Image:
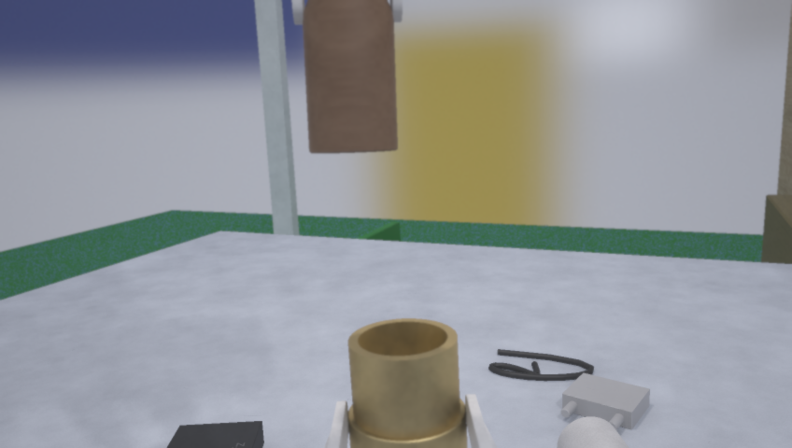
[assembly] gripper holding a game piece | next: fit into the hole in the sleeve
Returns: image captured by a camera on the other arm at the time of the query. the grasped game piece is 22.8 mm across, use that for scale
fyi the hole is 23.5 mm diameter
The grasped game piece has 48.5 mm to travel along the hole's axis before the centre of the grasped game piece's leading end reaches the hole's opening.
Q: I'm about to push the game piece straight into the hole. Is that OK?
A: Not yet. Tilt the game piece's rear end 3 degrees toward the camera, pivoting on its leading end. Move the game piece 9.6 mm right and 7.5 mm toward the camera. Then slide it straight in.

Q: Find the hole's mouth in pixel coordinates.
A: [402, 337]

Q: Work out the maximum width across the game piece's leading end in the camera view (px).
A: 84 px

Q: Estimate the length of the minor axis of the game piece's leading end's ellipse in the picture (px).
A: 3 px

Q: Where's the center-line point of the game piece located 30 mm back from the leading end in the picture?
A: [348, 31]

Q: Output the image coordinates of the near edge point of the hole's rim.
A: [405, 355]

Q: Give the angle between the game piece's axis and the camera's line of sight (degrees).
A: 89 degrees

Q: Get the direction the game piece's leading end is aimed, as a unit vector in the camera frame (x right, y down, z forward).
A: [0.03, 0.99, 0.14]

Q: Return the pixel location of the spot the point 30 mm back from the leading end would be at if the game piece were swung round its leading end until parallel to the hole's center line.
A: [345, 30]

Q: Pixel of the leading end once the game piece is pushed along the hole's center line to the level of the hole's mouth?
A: [366, 329]
